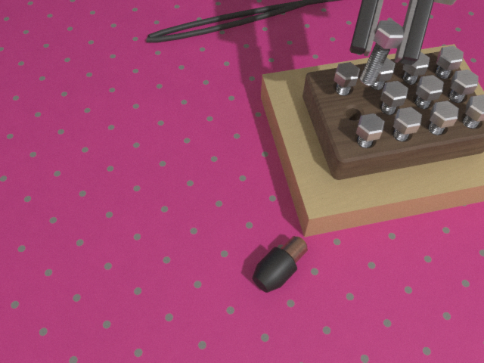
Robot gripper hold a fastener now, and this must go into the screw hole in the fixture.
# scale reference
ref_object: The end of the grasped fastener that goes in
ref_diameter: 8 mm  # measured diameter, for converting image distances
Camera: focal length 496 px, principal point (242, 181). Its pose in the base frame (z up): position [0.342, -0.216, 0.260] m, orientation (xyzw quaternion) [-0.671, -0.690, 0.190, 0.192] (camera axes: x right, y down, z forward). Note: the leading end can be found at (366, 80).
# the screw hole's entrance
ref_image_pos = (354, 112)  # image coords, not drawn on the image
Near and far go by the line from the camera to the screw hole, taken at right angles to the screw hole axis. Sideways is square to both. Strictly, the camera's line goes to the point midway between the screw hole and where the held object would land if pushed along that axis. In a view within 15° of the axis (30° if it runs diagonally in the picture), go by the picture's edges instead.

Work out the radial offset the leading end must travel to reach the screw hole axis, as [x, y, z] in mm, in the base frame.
[0.1, -1.4, 0.0]
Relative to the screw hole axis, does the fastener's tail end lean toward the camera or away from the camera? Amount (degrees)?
Away, 7.8°
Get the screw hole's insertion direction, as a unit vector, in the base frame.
[0.00, 0.00, -1.00]
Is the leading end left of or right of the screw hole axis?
Right
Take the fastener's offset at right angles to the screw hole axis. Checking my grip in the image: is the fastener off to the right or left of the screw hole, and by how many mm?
Right, 1.3 mm
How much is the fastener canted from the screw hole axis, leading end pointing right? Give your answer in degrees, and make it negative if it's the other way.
-6.1
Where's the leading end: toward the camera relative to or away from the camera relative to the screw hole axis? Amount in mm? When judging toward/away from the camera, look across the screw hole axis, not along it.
Away, 0.6 mm
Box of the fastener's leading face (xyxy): [359, 75, 374, 85]
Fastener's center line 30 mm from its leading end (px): (389, 32)
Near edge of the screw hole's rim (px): (352, 118)
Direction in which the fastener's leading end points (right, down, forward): [-0.15, 0.59, 0.79]
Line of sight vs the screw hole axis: 41.0°
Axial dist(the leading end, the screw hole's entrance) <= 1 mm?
No
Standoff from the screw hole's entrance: 26.2 mm
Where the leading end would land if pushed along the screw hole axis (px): (356, 112)
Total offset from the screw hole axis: 1.5 mm
